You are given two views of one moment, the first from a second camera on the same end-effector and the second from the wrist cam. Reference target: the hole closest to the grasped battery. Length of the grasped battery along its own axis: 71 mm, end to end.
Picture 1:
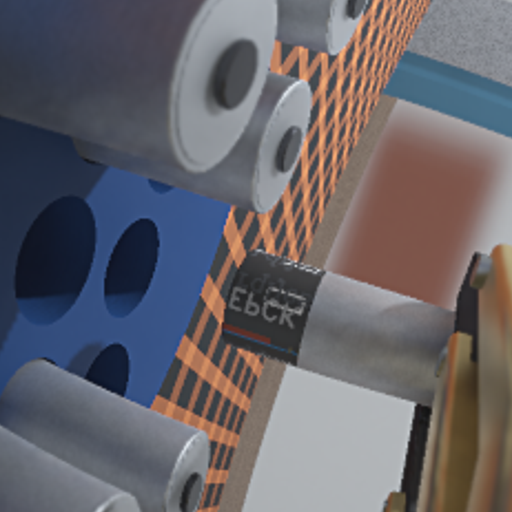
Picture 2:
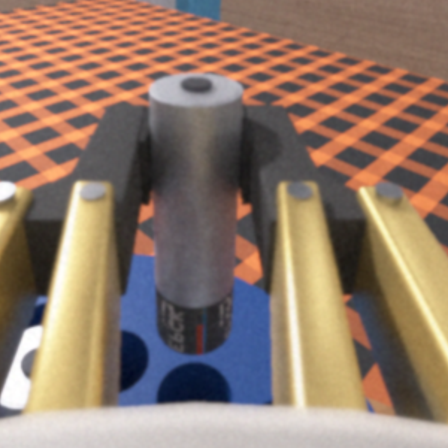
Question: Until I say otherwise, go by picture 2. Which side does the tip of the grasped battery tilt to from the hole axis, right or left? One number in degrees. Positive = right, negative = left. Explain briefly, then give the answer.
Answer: Tip at x=194, y=323
50 mm back along its center line: x=195, y=165
If it were straight, that would be at x=194, y=170
The difference has a component of 1.3 px right
At about 4.22 px/mm, that's 1.3 / 4.22 = 0.3 mm
Its rear end leans asin(0.3 / 50) = 0° that way
Answer: 0

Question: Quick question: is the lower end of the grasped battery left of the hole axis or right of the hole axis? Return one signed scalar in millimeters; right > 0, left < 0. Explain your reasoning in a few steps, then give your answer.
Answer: Tip at x=194, y=323, hole at x=194, y=397
Gap along the axis ≈ 24.8 mm
Pushed straight in, it lands at x=194, y=382
Its miss has a component of 0.1 px left
Scale that way ≈ 3.39 px/mm
Offset = 0.1 / 3.39 = 0.0 mm
Answer: 0.0

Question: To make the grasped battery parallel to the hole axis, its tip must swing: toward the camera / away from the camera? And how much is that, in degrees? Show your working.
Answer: If it were straight, the grasped battery would be seen about 40° from end-on
It's seen about 43° from end-on
Its rear end leans 43 - 40 = 3° away from the camera, so its tip points toward the camera
Answer: away, 3°

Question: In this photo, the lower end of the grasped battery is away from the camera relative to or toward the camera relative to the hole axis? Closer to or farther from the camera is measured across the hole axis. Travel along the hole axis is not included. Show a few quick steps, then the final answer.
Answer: Picture 2: tip at x=194, y=323, hole at x=194, y=397
Picture 1: tip at x=239, y=296, hole at x=132, y=268
Let g be the gap along the axis, d the offset away from picture 2's camera, and s the offset to the right in picture 2
s ≈ 0.0 mm
In picture 2 it looks 17.2 mm out along the axis: 0.55 g + 0.84 d = 17.2
In picture 1 it looks 23.5 mm out along the axis: 0.88 g + 0.4 d + 0.25 s = 23.5
Solving: g = 24.8 mm, d = 4.3 mm
Answer: away
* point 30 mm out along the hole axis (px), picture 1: x=254, y=312
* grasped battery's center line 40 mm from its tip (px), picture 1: x=419, y=352
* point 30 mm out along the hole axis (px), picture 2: x=194, y=323
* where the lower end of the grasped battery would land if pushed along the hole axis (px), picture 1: x=143, y=261

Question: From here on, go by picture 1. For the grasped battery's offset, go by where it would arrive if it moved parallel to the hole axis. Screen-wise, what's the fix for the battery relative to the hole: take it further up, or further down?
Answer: Take it further down on the screen.

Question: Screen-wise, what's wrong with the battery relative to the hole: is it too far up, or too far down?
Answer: It's too far up on the screen.
